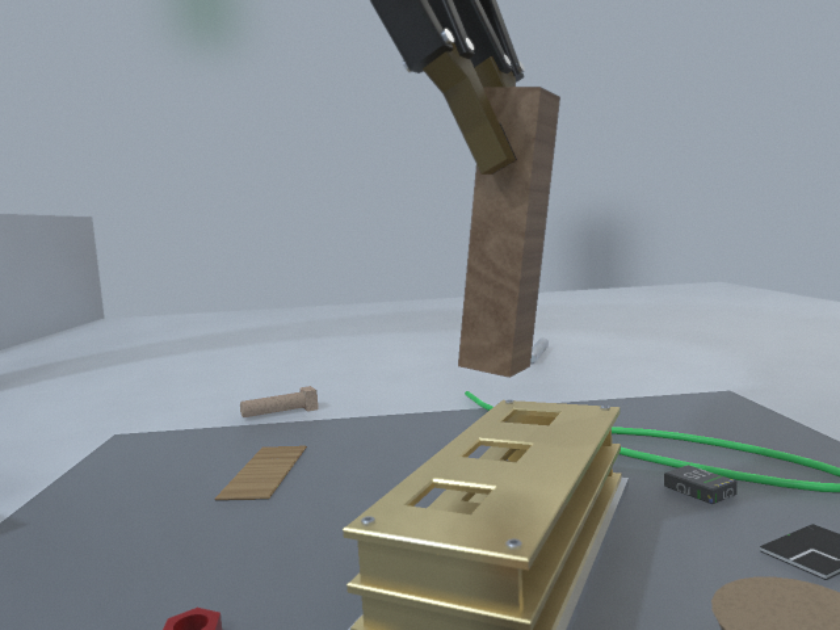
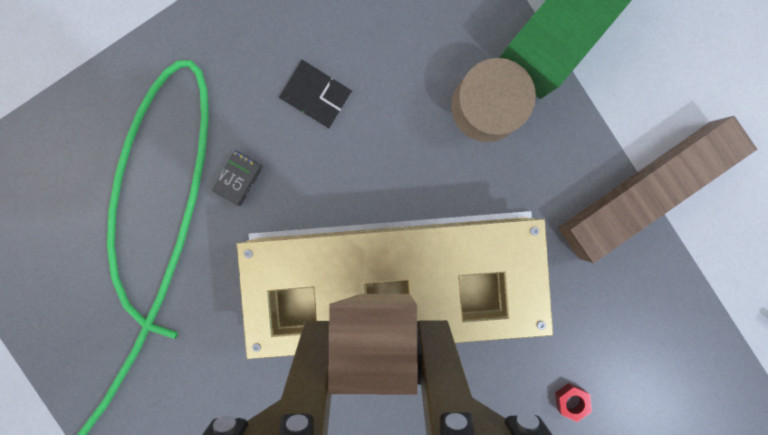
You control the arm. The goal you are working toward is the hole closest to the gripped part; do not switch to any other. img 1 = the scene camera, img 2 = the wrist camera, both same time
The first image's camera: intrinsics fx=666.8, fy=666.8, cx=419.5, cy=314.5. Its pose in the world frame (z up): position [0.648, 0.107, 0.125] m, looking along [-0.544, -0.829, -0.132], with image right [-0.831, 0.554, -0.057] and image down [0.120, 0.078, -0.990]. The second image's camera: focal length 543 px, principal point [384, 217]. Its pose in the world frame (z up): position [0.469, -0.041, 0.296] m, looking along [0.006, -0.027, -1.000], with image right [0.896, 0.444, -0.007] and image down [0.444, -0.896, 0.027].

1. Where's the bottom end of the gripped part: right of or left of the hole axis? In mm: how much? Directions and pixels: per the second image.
left, 1.3 mm
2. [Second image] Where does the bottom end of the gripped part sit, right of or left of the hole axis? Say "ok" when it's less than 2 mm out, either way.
ok
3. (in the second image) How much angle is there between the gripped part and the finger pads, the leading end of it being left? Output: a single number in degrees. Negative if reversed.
-2.5
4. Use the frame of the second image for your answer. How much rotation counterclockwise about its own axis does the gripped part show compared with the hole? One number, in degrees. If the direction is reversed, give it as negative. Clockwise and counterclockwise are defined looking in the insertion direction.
-4.4
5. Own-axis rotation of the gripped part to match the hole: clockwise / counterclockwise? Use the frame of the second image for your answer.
counterclockwise
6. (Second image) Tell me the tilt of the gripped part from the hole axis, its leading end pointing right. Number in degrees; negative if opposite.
1.4
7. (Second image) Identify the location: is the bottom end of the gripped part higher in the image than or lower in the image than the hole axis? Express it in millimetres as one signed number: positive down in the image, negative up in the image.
0.1
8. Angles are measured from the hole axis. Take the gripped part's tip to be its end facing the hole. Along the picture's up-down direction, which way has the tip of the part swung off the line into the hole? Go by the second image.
Downward
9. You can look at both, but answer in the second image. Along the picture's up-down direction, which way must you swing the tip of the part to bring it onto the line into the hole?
Upward
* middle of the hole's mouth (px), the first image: [496, 449]
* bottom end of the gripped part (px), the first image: [494, 366]
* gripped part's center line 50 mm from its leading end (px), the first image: [508, 234]
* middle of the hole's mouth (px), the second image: [388, 304]
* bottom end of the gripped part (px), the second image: [384, 319]
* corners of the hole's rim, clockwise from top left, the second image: [363, 283], [408, 280], [412, 325], [367, 328]
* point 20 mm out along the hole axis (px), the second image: [388, 313]
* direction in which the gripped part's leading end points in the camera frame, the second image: [0.03, 0.12, 0.99]
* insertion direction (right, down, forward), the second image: [0.01, -0.03, 1.00]
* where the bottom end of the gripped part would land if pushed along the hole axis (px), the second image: [385, 304]
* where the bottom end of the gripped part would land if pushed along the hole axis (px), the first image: [498, 448]
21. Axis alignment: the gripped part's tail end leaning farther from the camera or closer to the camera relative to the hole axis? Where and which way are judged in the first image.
closer
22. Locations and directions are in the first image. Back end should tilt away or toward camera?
away
